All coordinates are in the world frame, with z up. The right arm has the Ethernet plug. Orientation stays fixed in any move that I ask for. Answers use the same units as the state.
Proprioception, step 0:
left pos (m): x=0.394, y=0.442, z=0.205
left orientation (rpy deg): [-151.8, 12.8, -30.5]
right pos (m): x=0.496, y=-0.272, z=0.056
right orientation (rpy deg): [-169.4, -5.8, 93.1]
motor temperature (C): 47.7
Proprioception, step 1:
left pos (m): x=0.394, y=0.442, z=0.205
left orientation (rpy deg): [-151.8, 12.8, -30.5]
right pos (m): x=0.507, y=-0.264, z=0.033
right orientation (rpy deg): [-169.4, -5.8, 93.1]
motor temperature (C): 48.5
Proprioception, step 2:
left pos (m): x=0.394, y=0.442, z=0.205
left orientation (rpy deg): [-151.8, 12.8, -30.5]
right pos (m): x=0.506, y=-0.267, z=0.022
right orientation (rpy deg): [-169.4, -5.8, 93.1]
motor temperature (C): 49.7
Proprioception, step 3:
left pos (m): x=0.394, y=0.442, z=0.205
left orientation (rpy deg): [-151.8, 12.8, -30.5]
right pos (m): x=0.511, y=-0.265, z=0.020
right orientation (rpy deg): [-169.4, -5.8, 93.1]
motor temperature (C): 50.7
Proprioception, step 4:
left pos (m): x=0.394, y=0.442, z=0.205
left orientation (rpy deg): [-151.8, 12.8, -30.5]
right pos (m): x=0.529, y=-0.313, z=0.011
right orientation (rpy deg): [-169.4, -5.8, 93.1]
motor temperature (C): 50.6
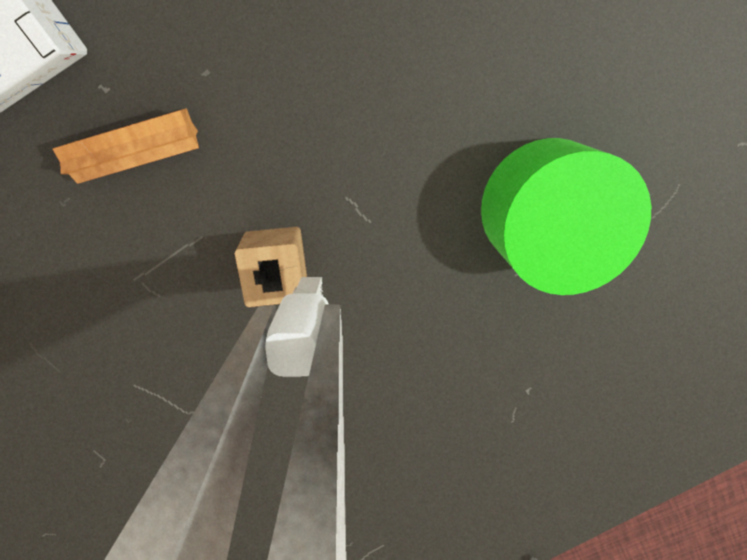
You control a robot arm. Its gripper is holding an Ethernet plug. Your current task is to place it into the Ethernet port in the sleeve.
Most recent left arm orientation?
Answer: [-151.8, 12.8, -30.5]
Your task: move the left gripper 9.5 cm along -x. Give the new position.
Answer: x=0.299, y=0.442, z=0.205
